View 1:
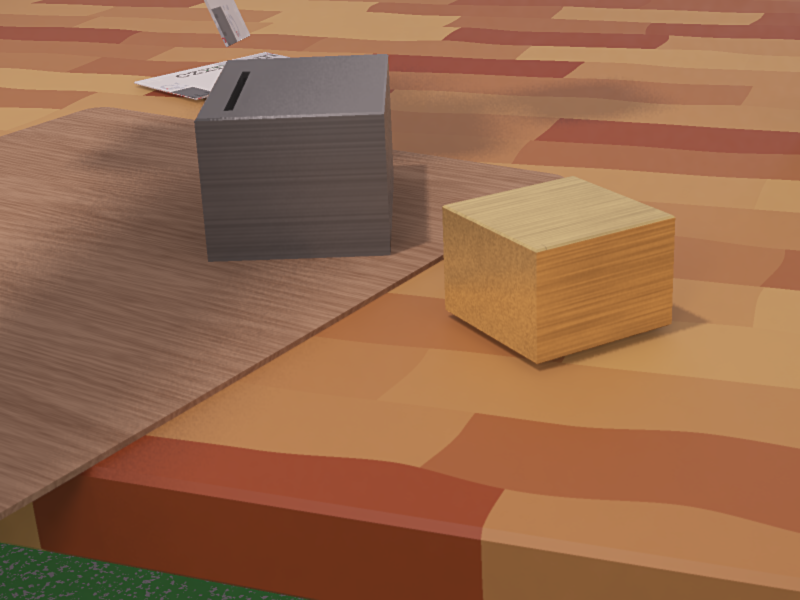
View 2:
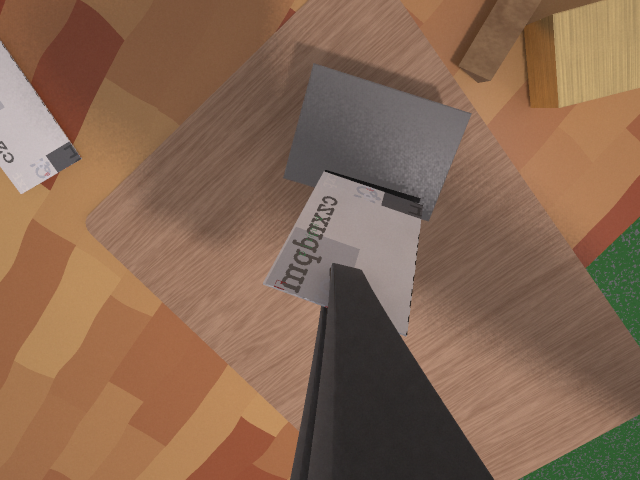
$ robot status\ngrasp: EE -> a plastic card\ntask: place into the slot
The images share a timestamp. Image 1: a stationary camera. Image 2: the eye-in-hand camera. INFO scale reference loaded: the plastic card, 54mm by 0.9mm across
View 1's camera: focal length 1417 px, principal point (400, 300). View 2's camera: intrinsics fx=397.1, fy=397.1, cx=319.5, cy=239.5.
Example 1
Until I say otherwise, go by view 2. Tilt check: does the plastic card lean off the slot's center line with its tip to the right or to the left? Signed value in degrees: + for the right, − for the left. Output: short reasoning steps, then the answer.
Tip at (372, 188)
50 mm back along its center line: (353, 247)
If it were straight, that would be at (385, 213)
The difference has a component of 29.0 px to the left
At about 2.44 px/mm, that's 29.0 / 2.44 = 11.9 mm
Its tail end leans asin(11.9 / 50) = 14° that way, so its tip points to the right
So: 14
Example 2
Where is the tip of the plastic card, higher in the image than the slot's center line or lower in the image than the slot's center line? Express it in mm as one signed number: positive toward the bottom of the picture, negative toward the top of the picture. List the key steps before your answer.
Tip at (372, 188), slot at (372, 186)
Gap along the axis ≈ 16.7 mm
Pushed straight in, it lands at (369, 182)
Its miss has a component of 3.9 px toward the top of the picture
Scale that way ≈ 1.78 px/mm
Offset = 3.9 / 1.78 = 2.2 mm
So: -2.2
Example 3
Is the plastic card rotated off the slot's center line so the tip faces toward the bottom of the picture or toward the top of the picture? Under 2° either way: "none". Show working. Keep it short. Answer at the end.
Tip at (372, 188)
50 mm back along its center line: (353, 247)
If it were straight, that would be at (385, 213)
The difference has a component of 37.8 px toward the bottom of the picture
At about 2.33 px/mm, that's 37.8 / 2.33 = 16.2 mm
Its tail end leans asin(16.2 / 50) = 19° that way, so its tip points toward the top of the picture
So: Up
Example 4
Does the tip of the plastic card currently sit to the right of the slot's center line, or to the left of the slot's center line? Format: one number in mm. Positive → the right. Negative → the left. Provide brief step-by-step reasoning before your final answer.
Tip at (372, 188), slot at (372, 186)
Gap along the axis ≈ 16.7 mm
Pushed straight in, it lands at (369, 182)
Its miss has a component of 2.9 px to the left
Scale that way ≈ 1.8 px/mm
Offset = 2.9 / 1.8 = 1.6 mm
So: -1.6
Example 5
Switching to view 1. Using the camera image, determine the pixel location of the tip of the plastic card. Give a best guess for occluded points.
(239, 41)
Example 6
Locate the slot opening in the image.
(237, 90)
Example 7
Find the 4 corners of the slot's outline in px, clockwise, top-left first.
(242, 71), (250, 71), (232, 110), (223, 110)
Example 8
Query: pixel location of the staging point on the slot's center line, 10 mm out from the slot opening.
(235, 61)
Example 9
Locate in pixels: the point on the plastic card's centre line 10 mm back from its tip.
(226, 14)
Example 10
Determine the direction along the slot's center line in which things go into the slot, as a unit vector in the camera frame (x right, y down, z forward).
[0.04, 0.92, 0.38]
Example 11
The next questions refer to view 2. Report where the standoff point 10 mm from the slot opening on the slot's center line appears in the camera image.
(374, 190)
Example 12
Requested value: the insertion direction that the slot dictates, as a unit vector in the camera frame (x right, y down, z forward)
[0.03, -0.32, 0.95]
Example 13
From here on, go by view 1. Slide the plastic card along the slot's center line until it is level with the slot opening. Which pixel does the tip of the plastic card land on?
(243, 88)
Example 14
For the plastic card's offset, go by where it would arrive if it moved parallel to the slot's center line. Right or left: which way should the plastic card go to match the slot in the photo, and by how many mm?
Left, 1.9 mm
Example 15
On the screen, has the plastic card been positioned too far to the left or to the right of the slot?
It has been positioned too far to the right.
